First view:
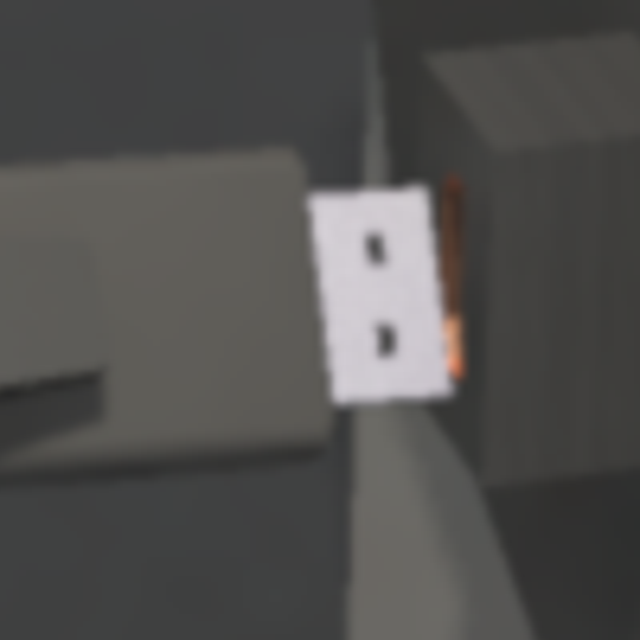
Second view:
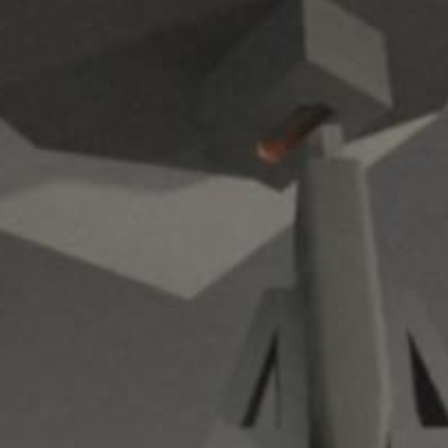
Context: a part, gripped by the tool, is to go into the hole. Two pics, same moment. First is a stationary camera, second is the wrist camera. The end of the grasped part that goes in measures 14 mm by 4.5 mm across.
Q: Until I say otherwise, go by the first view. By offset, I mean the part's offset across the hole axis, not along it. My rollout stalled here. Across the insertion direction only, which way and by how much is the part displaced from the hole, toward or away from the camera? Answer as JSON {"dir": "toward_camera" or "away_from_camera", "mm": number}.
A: {"dir": "toward_camera", "mm": 5}
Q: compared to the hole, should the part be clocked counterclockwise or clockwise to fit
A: clockwise
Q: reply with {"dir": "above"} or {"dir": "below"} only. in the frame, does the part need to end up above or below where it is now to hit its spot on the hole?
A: {"dir": "above"}
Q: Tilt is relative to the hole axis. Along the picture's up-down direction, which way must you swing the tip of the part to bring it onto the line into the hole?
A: Upward
